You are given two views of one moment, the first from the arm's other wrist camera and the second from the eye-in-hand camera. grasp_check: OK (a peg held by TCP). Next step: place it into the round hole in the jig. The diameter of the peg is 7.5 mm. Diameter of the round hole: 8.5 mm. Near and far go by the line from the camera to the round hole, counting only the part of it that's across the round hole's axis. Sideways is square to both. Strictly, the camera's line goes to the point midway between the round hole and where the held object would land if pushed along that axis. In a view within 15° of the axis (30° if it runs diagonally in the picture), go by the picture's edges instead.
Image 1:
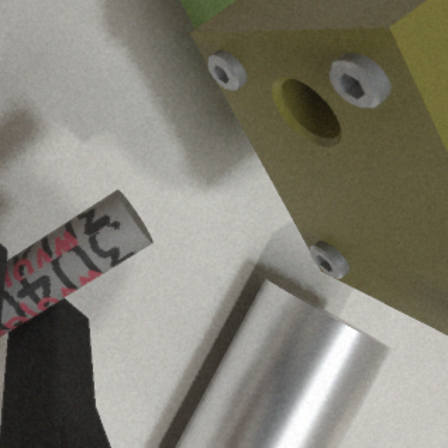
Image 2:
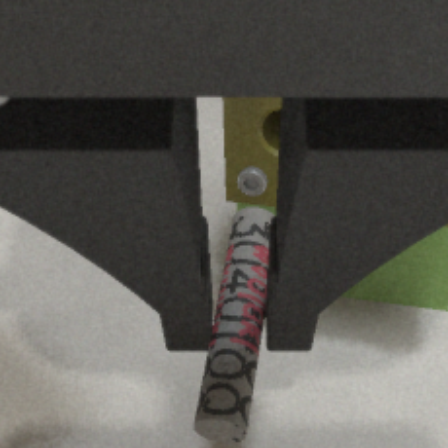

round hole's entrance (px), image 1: [304, 112]
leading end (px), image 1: [135, 215]
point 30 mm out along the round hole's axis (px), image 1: [101, 262]
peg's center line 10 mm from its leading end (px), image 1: [66, 258]
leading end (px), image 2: [256, 222]
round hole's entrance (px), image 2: [284, 133]
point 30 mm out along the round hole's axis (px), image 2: [245, 223]
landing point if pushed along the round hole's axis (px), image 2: [284, 154]
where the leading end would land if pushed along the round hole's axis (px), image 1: [280, 108]
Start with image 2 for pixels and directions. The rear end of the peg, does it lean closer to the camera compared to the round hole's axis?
no
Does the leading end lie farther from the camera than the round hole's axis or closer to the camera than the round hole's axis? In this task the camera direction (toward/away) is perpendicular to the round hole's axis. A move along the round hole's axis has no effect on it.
farther
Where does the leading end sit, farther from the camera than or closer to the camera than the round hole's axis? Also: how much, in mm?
4.0 mm farther
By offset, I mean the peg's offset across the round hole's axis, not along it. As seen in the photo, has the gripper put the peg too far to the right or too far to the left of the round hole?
It has put it too far to the right.
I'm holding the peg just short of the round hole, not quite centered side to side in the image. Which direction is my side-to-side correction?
Leftward.
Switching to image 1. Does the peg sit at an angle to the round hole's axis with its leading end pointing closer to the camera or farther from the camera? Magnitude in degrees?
18 deg closer
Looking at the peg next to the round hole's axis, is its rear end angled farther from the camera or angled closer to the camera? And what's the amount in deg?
18 deg farther
